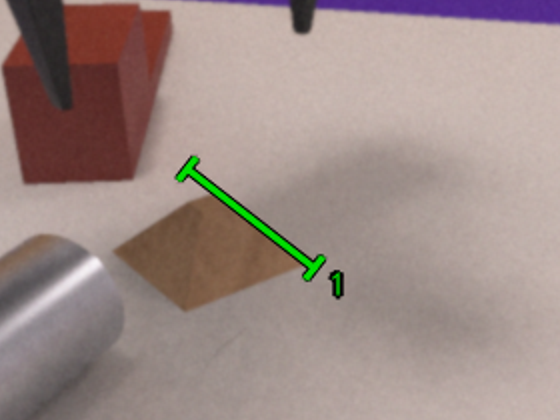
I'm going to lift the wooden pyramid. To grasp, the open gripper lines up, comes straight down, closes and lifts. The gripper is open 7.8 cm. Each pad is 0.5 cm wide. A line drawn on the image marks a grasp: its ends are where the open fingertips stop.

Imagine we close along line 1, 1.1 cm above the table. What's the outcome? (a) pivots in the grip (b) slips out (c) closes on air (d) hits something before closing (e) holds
b
